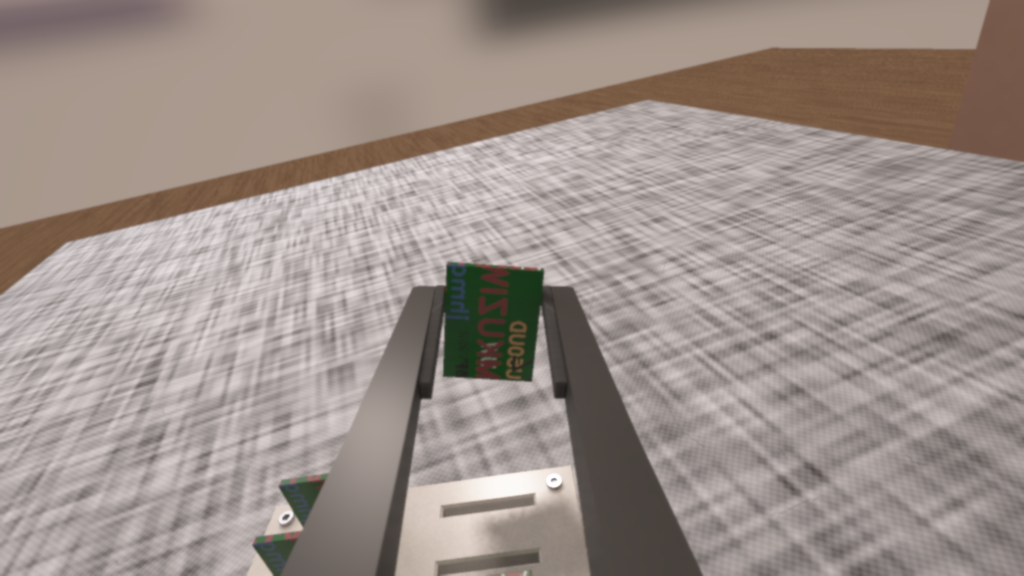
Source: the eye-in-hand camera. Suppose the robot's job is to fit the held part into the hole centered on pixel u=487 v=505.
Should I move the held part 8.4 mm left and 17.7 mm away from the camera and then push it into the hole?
Not yet. That move goes the wrong way. Tilt the held part's rear end 15° left and 5° toward the camera, pivoting on its bottom. Shift the held part 8.4 mm left and 17.7 mm toward the camera. Then slide it straight in.
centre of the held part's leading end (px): [487, 377]
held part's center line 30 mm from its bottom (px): [495, 273]
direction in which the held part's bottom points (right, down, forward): [-0.08, 0.92, 0.38]
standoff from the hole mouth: 27.0 mm
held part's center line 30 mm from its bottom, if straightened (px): [464, 281]
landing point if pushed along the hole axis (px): [504, 447]
